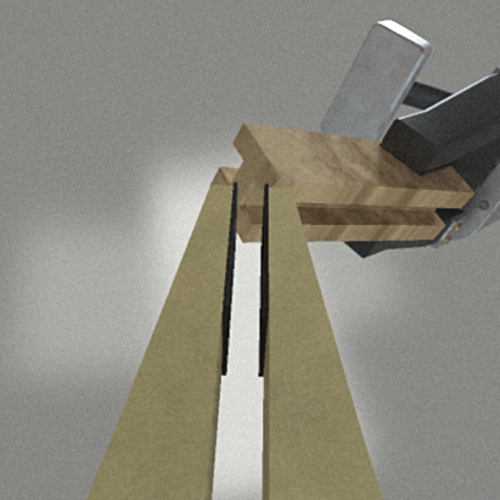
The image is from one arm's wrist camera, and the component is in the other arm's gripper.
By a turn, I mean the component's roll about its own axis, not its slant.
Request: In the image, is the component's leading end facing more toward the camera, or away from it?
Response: toward
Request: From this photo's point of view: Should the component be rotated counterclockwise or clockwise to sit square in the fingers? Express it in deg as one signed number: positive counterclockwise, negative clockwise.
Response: 6
